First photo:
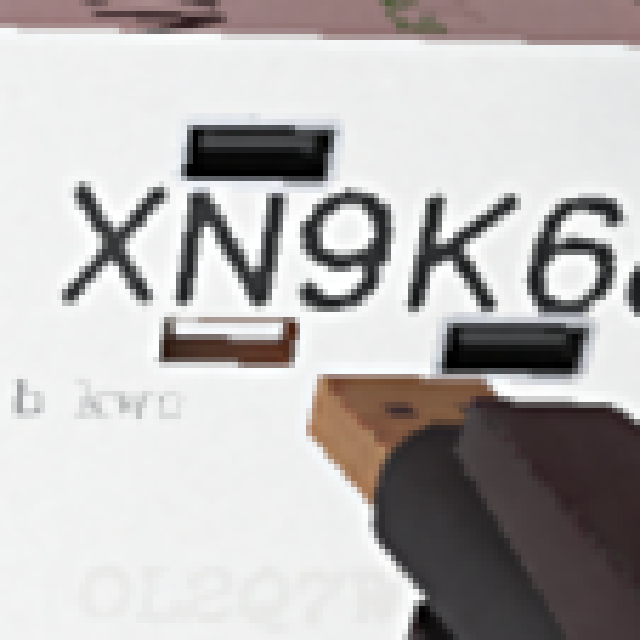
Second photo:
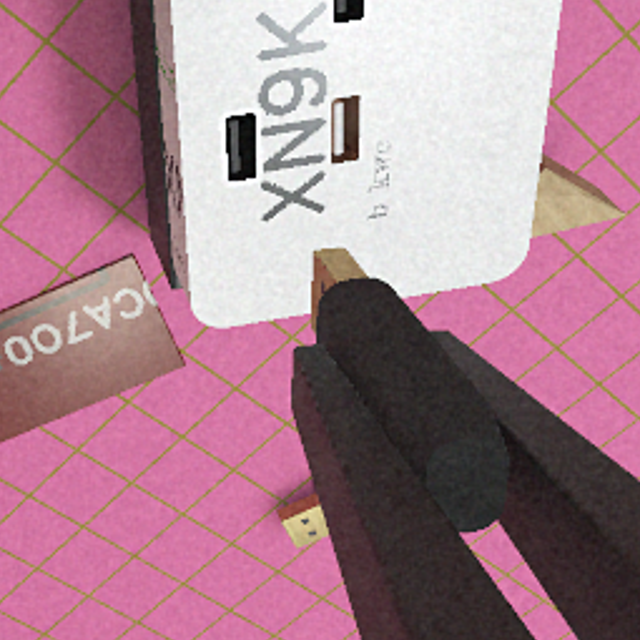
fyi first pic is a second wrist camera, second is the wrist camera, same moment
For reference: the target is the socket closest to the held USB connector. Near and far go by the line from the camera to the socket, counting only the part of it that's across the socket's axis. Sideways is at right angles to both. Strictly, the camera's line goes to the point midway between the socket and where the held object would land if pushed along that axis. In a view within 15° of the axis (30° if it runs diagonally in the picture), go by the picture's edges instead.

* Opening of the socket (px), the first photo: (258, 153)
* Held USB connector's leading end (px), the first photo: (393, 403)
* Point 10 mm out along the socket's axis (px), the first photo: (285, 201)
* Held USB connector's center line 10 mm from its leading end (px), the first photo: (460, 473)
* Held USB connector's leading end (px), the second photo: (327, 287)
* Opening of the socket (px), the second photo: (241, 147)
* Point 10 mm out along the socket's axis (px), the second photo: (257, 172)
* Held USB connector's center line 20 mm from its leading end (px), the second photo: (375, 356)
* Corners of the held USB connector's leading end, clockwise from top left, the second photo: (311, 249), (345, 246), (342, 325), (310, 328)
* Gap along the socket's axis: 44.3 mm
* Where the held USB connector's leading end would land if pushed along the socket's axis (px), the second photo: (239, 153)
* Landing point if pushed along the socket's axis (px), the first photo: (247, 148)
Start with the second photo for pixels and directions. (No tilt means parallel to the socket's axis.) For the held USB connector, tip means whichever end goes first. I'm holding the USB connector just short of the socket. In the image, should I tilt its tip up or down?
Up
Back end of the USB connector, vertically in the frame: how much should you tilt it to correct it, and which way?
8°, down
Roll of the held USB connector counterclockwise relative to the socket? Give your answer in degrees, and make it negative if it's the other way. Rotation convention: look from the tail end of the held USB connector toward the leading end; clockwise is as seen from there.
-3
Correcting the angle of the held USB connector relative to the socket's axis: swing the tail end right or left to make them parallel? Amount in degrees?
5° right
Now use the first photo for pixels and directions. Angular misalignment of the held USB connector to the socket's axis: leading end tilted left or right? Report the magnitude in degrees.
9° left
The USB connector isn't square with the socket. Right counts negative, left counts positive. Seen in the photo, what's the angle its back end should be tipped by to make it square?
9°
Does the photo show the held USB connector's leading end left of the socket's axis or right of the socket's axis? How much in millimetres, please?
0.6 mm left
